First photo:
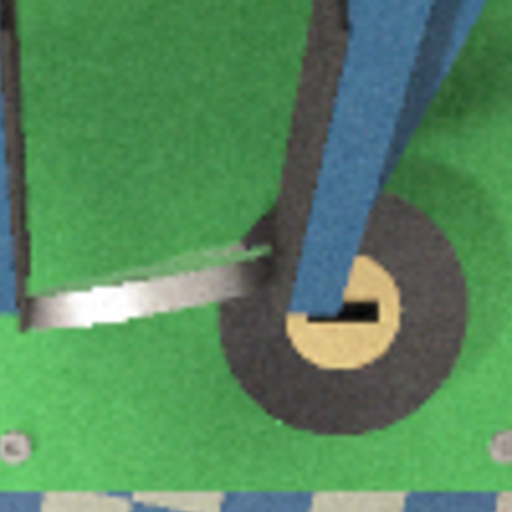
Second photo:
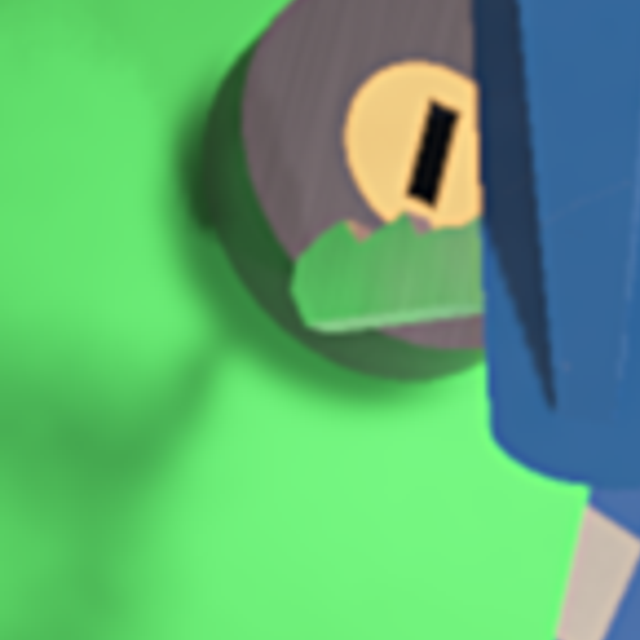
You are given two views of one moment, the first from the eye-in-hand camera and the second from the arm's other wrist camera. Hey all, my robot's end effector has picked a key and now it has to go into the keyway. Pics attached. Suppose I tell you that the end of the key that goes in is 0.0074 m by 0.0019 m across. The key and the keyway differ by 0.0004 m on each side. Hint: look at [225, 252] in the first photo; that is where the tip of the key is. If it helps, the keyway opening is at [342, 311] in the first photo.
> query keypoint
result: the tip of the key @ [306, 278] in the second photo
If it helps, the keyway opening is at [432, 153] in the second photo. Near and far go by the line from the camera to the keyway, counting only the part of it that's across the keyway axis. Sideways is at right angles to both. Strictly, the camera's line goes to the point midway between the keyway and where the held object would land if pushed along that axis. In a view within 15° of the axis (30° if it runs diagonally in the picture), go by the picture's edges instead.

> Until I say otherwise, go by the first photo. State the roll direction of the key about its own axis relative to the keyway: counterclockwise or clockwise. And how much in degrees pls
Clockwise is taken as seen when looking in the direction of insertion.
9° counterclockwise
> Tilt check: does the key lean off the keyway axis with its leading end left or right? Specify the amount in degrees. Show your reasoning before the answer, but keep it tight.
Leading end at [225, 252]
30 mm back along its center line: [168, 279]
If it were straight, that would be at [223, 221]
The difference has a component of 55.1 px left
At about 10.25 px/mm, that's 55.1 / 10.25 = 5.4 mm
Its tail end leans asin(5.4 / 30) = 10° that way, so its leading end points right
Answer: 10° right
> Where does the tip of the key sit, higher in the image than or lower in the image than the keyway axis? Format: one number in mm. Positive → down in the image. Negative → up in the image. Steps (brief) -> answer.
Leading end at [225, 252], keyway at [342, 311]
Gap along the axis ≈ 1.0 mm
Pushed straight in, it lands at [225, 253]
Its miss has a component of 59.4 px up in the image
Scale that way ≈ 8.7 px/mm
Offset = 59.4 / 8.7 = 6.8 mm
Answer: -6.8
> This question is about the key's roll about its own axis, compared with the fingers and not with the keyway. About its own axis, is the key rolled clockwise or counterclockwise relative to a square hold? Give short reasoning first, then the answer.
Across its leading end, its midline runs from [224, 244] to [227, 260]
Square in the fingers, that would run from [226, 244] to [225, 260]
So it's rolled about 11° counterclockwise
Answer: Counterclockwise
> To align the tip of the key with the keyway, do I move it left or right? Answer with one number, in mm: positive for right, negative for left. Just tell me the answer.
13.6
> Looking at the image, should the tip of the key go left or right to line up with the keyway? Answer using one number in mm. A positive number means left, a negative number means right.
-13.6
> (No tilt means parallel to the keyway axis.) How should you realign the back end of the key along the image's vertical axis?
Tilt it up
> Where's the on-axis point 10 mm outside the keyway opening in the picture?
[348, 306]
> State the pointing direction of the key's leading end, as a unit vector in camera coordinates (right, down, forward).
[0.27, -0.29, 0.92]
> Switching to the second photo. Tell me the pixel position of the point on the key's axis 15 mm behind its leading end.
[423, 259]
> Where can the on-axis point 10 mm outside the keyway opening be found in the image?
[496, 100]
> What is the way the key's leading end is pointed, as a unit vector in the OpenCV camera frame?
[-0.57, -0.06, 0.82]
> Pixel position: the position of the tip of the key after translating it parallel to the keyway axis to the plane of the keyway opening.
[300, 282]
